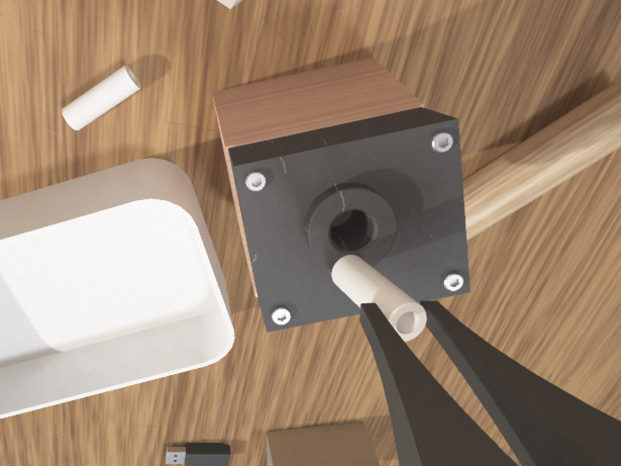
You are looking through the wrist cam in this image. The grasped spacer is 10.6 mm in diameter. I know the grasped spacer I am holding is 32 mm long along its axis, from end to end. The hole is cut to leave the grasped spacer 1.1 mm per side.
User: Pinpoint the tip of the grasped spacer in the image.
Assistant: (348, 271)
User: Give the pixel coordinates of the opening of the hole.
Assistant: (353, 231)
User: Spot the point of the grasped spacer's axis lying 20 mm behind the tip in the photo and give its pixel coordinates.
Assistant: (383, 301)
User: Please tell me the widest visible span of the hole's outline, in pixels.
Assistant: 45
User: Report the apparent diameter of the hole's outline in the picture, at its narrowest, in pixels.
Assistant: 40
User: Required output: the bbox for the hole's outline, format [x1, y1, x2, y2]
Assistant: [331, 210, 375, 251]
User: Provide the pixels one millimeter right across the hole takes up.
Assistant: 3.4
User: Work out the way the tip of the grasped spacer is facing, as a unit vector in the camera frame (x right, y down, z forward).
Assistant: [-0.21, -0.31, 0.93]
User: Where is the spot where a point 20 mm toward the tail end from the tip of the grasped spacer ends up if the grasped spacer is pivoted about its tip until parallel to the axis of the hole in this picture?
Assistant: (368, 302)
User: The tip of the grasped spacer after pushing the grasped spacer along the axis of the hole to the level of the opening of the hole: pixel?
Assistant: (346, 268)
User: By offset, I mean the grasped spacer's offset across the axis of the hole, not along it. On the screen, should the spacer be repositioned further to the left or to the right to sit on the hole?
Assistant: It should be repositioned further to the right.
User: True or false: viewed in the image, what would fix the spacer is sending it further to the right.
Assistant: True
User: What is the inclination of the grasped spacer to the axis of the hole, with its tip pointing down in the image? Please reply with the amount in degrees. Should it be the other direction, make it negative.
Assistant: 0
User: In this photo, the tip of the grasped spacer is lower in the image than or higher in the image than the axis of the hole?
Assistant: Lower
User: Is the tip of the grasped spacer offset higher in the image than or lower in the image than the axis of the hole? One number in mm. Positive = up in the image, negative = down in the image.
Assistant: -11.6
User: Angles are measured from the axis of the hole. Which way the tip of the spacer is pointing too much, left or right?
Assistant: It points too much to the left.
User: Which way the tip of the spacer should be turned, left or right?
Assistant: It should be turned to the right.
